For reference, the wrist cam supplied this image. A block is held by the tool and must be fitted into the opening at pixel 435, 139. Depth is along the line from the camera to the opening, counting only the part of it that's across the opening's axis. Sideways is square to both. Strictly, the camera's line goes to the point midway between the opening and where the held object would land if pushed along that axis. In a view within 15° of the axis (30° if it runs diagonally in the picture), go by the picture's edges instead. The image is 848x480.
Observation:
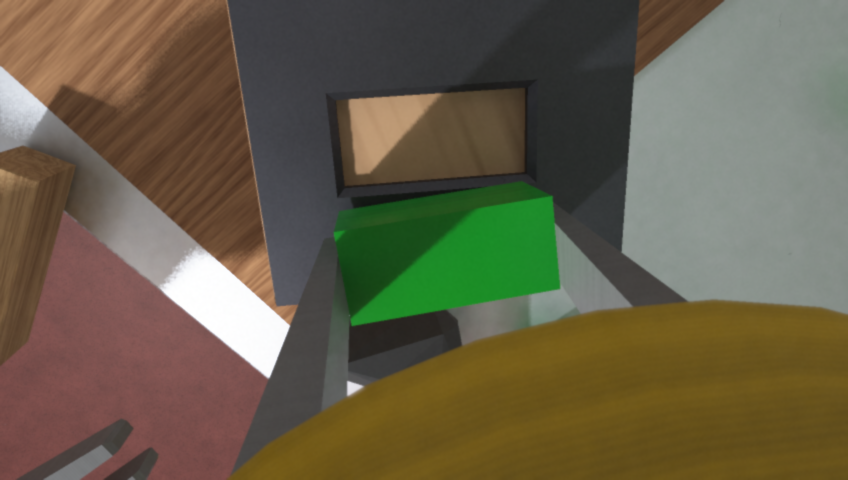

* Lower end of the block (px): x=437, y=236
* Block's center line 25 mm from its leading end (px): x=450, y=261
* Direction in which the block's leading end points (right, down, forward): [-0.10, -0.24, 0.97]
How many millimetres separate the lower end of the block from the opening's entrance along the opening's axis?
Unclear when looking along the axis: probably 0 to 6 mm. A look from the side would help.
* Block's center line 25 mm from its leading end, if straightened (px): x=451, y=272
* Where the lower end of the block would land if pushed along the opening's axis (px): x=435, y=231
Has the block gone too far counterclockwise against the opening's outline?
Yes
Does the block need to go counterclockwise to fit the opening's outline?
No
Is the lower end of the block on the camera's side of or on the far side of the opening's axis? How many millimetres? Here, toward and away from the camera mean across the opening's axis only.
Far side, 22.0 mm
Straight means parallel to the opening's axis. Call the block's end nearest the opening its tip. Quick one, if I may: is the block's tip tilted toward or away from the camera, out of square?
Away
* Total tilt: 6°
